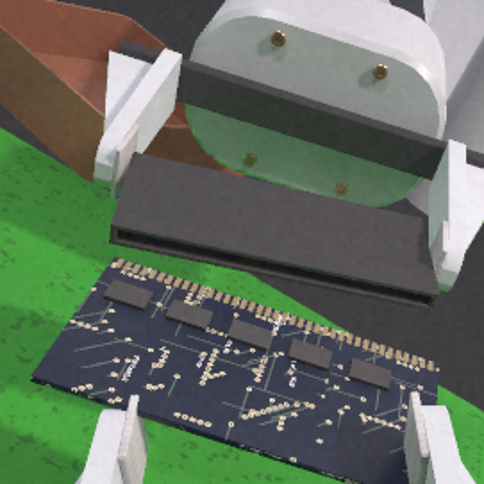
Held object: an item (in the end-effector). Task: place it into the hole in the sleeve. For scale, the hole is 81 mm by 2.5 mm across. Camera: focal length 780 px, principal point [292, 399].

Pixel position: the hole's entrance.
[279, 269]
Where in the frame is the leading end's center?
[277, 312]
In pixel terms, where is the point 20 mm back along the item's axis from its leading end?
[259, 363]
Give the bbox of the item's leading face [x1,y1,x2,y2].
[121, 258, 432, 365]
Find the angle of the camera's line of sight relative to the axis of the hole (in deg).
34
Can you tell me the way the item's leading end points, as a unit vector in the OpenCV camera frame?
[0.18, -0.64, 0.75]
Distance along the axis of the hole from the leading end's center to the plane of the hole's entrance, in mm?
18 mm
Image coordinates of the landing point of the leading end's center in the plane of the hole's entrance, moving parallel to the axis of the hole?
[277, 269]
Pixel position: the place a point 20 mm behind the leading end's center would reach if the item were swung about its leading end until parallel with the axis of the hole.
[276, 368]
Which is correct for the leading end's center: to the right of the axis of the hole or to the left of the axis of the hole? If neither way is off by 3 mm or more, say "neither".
neither
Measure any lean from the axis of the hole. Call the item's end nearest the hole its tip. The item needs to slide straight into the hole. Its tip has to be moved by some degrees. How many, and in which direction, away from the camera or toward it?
3 degrees, toward the camera.
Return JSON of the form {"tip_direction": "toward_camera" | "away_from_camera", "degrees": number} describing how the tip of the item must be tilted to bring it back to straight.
{"tip_direction": "toward_camera", "degrees": 3}
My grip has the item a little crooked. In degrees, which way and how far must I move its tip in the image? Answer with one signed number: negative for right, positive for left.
11°
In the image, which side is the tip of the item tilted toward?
Right
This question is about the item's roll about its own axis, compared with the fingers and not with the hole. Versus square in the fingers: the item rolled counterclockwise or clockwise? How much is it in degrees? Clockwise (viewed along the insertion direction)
16° clockwise
